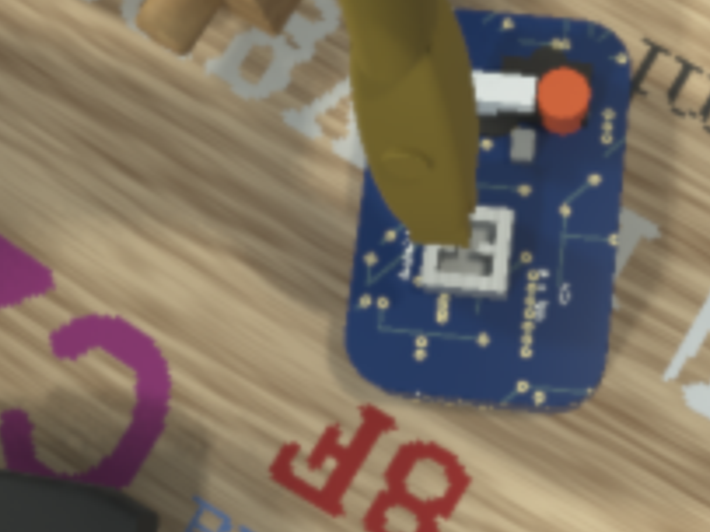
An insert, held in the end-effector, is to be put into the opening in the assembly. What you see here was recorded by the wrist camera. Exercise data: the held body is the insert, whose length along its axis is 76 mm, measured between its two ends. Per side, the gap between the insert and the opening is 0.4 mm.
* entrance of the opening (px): (466, 246)
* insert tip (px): (445, 221)
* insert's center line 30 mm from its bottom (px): (401, 40)
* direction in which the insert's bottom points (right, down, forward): [0.04, 0.60, 0.80]
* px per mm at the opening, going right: 9.0
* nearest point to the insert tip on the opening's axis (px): (447, 196)
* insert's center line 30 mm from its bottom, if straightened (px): (414, 148)
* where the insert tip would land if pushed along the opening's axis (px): (464, 267)

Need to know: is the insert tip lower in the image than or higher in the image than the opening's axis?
lower

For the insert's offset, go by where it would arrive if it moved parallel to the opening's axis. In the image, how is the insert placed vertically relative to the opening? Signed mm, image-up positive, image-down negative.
-2 mm

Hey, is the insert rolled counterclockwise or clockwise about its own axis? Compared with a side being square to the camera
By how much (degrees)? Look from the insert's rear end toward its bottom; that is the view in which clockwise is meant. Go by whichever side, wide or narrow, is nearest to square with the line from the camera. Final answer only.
clockwise, 20.9 degrees

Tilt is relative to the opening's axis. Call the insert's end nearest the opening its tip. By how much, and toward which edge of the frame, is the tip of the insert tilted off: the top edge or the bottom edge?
17.1° toward the bottom edge

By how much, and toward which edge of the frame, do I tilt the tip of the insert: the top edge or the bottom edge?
17.1° toward the top edge
